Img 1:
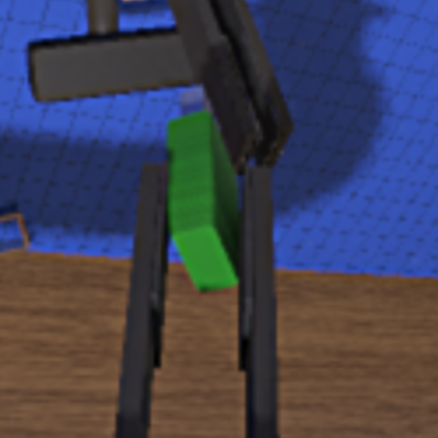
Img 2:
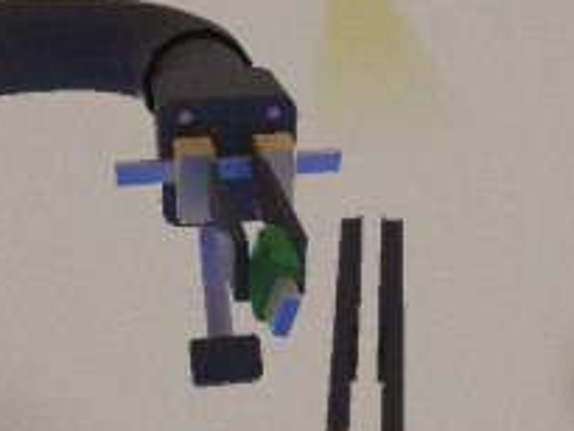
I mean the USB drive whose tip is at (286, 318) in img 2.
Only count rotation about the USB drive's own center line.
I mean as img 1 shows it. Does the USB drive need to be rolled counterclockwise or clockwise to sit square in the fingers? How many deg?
19° clockwise
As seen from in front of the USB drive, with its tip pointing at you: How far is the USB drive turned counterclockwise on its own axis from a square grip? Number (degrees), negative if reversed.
-19
